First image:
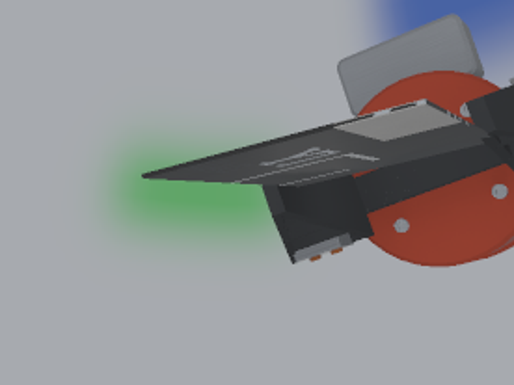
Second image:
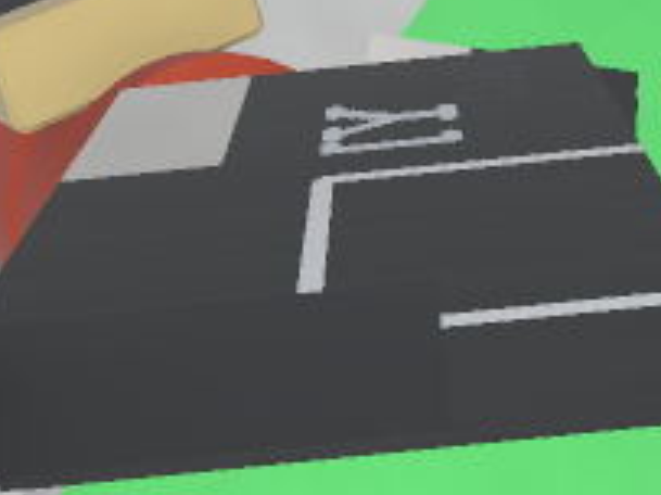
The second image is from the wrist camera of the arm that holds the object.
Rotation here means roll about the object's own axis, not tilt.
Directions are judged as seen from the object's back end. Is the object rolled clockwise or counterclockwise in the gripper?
Counterclockwise
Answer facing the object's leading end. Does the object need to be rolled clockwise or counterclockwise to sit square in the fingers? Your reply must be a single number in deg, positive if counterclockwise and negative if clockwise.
8.4
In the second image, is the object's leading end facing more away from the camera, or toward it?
Away
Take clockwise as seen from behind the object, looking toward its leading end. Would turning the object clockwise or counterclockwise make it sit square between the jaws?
Clockwise
